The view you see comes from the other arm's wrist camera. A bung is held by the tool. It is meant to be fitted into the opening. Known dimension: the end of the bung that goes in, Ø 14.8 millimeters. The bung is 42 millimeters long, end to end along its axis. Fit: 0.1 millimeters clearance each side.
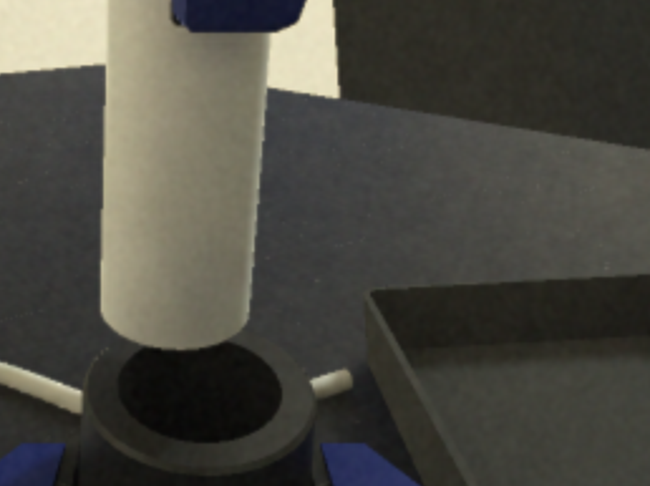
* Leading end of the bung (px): [174, 305]
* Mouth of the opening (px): [199, 384]
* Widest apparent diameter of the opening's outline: 165 px
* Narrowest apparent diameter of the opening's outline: 105 px
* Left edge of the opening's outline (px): [117, 379]
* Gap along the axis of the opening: 5.5 mm
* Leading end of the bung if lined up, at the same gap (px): [202, 328]
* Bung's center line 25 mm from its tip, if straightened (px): [188, 47]
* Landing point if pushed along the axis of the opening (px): [171, 359]
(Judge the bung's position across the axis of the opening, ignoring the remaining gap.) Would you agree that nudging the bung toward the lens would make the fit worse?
No
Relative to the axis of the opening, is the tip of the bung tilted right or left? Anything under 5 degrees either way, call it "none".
none
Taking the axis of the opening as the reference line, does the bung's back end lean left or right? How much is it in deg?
0 degrees
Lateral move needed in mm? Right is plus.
2.7 mm
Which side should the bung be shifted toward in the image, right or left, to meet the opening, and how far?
Right, 2.7 mm
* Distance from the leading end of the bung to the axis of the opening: 4.4 mm
